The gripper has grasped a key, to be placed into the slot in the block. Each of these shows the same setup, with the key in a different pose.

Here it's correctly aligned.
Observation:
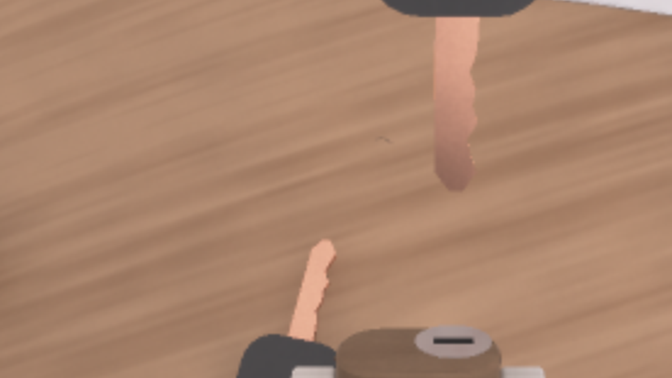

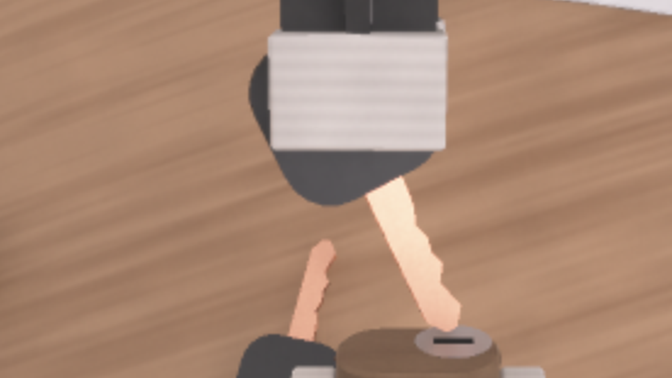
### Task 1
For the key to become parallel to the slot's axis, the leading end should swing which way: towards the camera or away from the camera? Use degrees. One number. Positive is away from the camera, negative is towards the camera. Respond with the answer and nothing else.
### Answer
+0.2

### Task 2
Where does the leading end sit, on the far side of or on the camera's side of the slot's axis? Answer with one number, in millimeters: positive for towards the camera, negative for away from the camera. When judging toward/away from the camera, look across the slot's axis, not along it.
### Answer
-3

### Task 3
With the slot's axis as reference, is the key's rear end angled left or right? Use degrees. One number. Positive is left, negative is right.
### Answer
+24.1

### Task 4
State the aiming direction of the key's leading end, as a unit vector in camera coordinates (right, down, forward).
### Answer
[0.41, 0.84, 0.35]

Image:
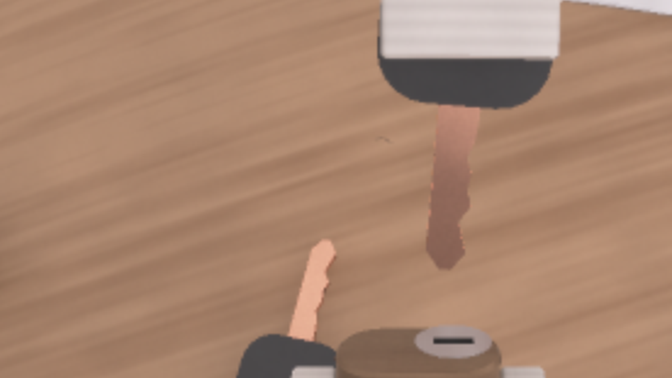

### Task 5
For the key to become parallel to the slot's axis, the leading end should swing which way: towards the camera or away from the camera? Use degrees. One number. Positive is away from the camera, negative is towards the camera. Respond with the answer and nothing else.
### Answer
+0.4

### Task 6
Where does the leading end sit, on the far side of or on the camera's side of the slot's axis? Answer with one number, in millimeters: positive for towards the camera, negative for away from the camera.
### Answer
-3

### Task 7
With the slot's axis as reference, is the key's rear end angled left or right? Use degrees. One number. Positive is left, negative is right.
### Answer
-4.7

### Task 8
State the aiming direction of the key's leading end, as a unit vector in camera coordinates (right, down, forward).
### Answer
[-0.08, 0.92, 0.40]

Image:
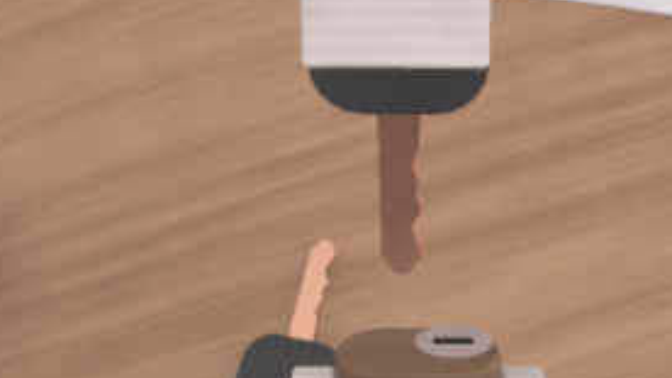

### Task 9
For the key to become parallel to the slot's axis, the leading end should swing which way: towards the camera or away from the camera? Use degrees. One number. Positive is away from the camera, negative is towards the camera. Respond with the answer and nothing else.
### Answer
-6.8

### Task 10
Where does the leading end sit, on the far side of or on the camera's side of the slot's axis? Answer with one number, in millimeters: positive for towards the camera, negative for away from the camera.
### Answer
-1

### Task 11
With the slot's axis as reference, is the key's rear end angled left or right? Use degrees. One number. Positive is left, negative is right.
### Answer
+0.6

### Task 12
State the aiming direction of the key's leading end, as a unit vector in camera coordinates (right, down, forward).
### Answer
[0.01, 0.86, 0.51]

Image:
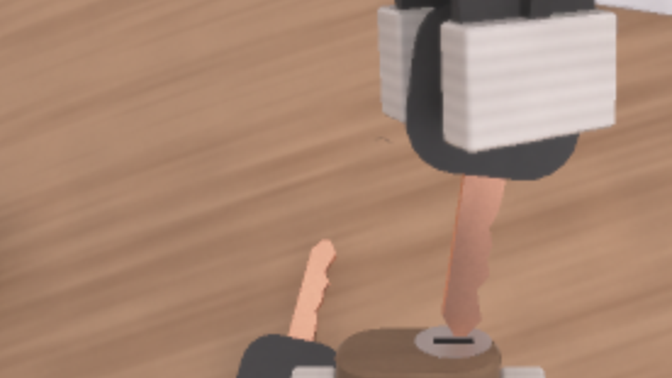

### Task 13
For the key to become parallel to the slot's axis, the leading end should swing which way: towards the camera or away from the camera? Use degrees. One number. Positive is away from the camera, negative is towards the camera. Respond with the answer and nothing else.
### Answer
+0.6

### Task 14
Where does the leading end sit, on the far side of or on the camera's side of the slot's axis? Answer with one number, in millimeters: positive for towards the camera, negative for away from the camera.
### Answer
+1

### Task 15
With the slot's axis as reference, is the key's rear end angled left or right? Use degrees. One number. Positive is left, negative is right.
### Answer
-7.5

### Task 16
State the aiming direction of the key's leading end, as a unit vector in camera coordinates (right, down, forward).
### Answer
[-0.13, 0.91, 0.39]

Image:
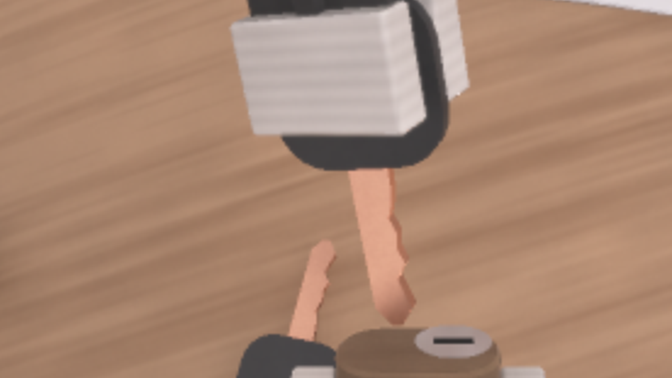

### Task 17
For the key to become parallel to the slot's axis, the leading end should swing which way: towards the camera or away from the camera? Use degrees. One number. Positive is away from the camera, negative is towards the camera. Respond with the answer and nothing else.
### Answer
-4.3

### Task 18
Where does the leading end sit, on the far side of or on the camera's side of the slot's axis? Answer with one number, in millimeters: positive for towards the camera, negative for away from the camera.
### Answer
+1

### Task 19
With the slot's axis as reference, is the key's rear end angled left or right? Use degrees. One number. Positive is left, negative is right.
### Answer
+8.9

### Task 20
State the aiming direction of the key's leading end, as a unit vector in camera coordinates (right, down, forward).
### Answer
[0.16, 0.87, 0.46]

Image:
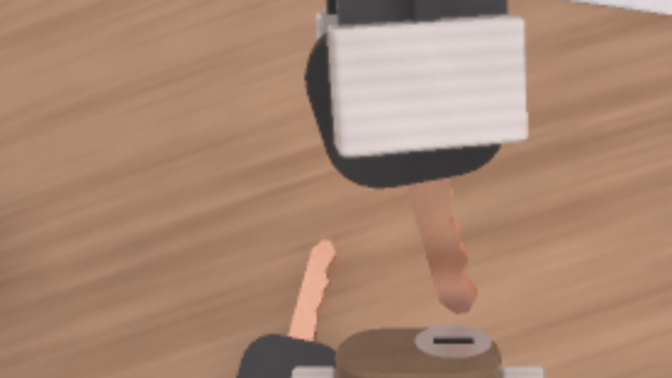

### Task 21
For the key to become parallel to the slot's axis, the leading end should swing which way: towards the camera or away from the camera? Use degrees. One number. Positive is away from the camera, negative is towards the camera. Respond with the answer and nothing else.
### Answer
-17.0

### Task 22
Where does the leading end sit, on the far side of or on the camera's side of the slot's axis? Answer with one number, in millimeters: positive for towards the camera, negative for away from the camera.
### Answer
-5

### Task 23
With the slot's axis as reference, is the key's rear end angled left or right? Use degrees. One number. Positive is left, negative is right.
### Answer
+12.4

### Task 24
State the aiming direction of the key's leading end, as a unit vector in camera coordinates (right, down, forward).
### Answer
[0.23, 0.75, 0.63]
